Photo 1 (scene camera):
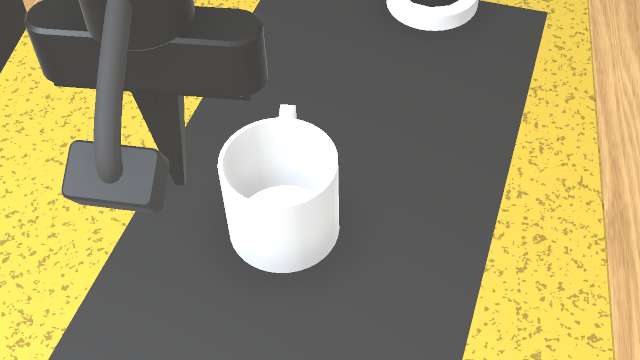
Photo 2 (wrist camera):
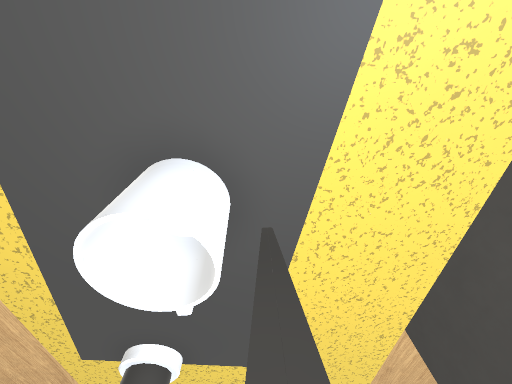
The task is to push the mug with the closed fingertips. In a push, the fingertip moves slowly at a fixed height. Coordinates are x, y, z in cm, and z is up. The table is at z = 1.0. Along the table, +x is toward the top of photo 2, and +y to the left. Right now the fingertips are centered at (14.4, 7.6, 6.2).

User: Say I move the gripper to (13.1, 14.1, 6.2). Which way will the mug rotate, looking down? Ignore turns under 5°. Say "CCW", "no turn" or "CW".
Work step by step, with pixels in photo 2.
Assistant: The push goes from (266, 229) to (178, 245).
In photo 2, it goes mostly left.
The center of mass is at (175, 228). Projected to the push's height, it's at (167, 245).
The push's line passes through the center of mass.
Pushing left, through the center of mass, slides it with almost no turn.
Answer: no turn

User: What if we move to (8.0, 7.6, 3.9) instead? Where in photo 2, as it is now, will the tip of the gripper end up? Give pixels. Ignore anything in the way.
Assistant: (263, 266)

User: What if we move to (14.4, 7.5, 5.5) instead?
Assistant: (268, 223)

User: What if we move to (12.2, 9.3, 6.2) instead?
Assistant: (244, 252)

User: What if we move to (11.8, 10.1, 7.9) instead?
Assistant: (233, 275)

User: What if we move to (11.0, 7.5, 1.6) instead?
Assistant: (263, 226)

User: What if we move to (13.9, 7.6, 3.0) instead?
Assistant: (264, 210)

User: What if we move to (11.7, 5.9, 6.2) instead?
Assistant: (288, 255)
